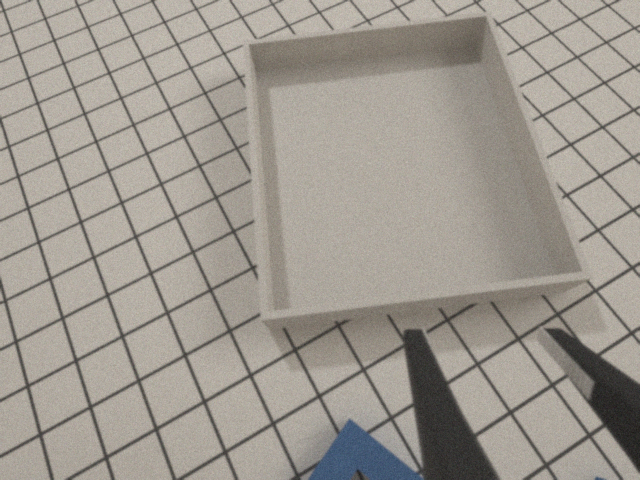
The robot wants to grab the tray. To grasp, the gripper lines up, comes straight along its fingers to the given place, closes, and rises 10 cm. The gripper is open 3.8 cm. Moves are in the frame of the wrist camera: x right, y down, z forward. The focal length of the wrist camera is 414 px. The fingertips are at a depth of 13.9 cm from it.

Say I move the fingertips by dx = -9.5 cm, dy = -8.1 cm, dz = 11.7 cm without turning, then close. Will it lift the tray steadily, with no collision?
Yes
